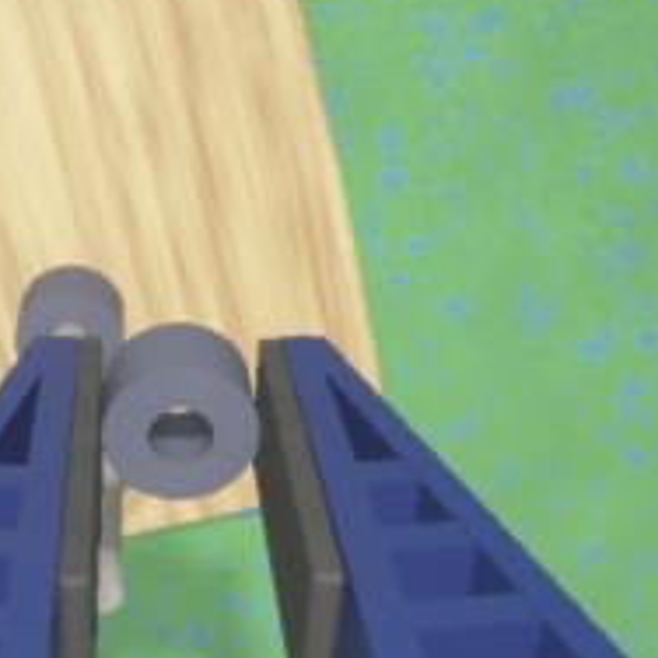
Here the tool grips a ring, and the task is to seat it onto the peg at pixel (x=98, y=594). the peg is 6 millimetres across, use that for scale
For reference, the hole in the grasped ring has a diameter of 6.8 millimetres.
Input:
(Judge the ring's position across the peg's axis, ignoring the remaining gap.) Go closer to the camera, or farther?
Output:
Farther.
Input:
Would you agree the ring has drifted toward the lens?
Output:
Yes
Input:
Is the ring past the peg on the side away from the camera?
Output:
No
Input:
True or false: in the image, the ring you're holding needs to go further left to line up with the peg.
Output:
True
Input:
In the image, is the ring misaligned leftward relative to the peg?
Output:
No
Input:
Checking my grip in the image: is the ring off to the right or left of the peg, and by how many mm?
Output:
Right, 9 mm
